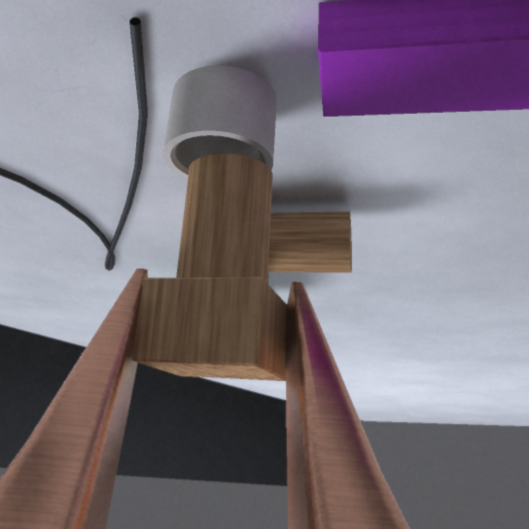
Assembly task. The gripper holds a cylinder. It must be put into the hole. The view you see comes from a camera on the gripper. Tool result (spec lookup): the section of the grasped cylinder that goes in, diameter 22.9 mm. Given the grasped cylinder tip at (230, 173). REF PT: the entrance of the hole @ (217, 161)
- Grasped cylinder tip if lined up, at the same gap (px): (217, 167)
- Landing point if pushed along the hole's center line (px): (231, 167)
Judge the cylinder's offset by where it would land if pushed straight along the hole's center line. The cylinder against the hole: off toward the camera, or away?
away
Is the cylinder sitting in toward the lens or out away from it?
out
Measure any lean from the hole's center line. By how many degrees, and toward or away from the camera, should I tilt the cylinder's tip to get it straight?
3 degrees, away from the camera.
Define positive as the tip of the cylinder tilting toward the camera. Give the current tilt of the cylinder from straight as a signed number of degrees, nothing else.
3
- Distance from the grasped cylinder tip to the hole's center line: 4.6 mm
